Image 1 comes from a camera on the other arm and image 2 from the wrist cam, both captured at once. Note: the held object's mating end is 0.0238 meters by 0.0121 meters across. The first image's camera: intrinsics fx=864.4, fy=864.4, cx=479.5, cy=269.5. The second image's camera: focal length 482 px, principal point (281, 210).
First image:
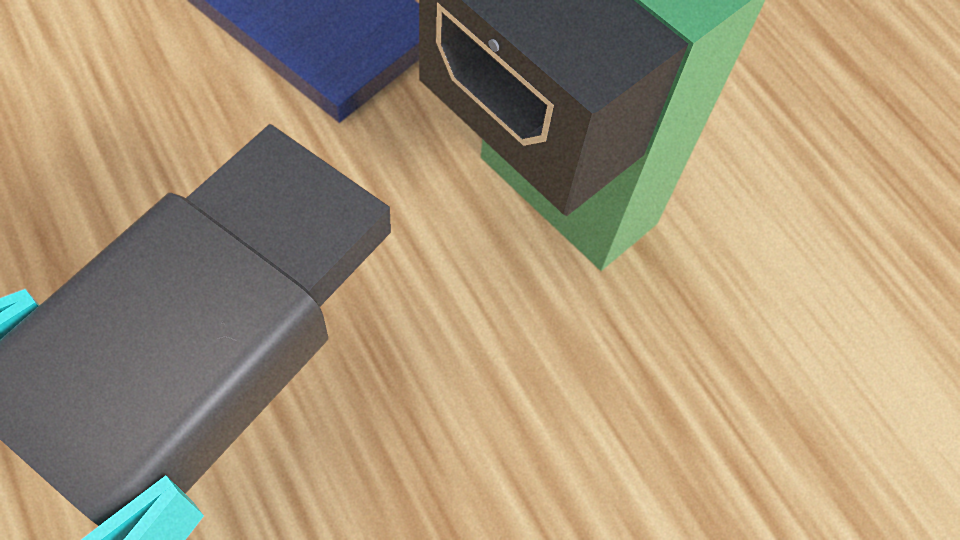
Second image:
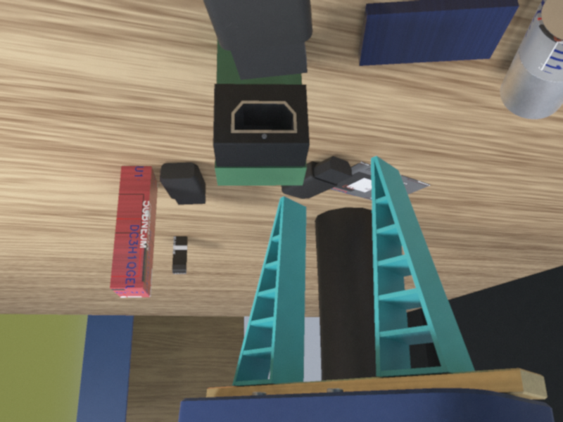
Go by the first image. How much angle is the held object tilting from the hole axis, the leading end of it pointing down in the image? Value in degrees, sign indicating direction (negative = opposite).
-9
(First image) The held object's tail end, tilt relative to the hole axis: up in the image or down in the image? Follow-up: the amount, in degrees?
9° down
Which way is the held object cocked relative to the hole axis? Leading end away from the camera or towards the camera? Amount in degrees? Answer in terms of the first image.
6° away
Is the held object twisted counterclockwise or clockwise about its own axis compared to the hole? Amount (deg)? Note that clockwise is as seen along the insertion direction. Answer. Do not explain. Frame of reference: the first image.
0°
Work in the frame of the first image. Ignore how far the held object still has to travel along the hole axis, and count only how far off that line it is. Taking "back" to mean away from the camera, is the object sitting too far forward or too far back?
too far back
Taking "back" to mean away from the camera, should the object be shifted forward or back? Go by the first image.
forward
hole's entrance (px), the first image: (490, 83)
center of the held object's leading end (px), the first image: (332, 185)
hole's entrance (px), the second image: (263, 116)
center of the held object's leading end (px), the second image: (273, 62)
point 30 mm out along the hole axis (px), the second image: (265, 71)
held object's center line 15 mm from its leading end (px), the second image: (266, 33)
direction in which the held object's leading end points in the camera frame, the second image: [0.13, 0.34, 0.93]
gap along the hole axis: 30.5 mm
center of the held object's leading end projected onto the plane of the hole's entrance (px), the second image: (270, 109)
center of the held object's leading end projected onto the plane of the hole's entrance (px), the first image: (477, 87)
